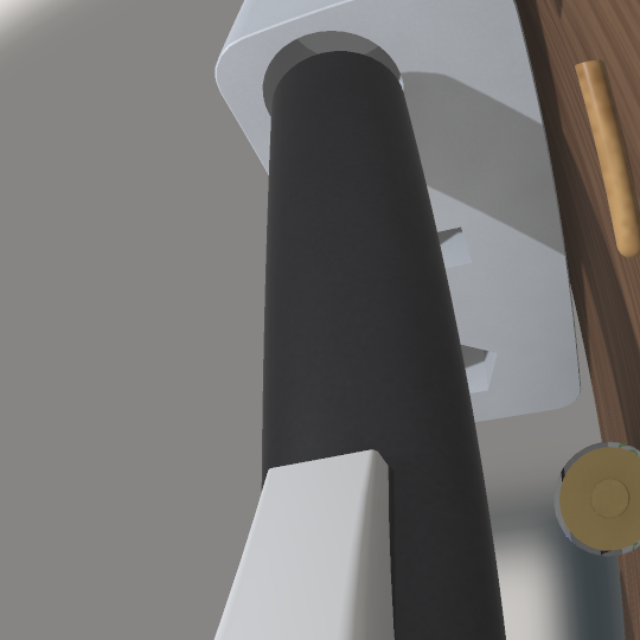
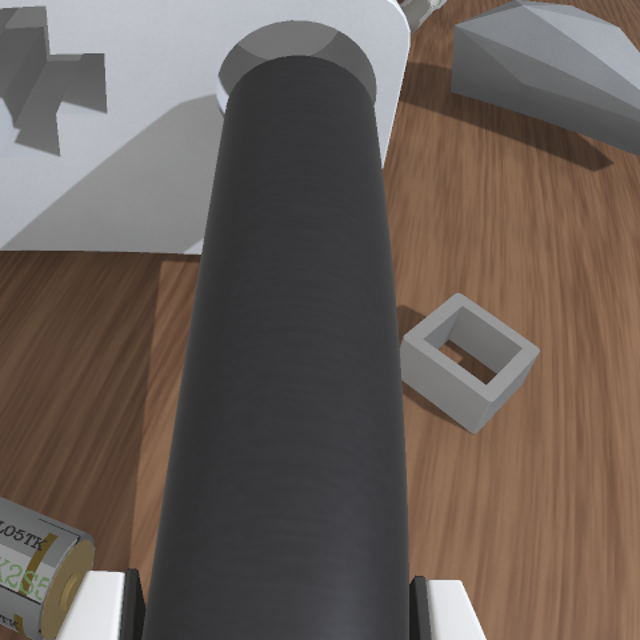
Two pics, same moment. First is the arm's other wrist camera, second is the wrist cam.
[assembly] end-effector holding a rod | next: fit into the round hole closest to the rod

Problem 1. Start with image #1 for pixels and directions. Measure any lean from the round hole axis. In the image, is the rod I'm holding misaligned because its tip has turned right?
No

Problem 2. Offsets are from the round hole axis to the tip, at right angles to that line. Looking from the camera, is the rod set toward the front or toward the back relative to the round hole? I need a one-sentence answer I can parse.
It is set toward the front.

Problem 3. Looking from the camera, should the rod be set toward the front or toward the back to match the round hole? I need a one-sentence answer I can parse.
It should be set toward the back.

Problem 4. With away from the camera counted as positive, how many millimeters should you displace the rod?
1.2 mm

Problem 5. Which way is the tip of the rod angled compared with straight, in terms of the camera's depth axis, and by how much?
Toward the camera, 2°

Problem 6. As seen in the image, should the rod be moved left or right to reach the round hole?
Left
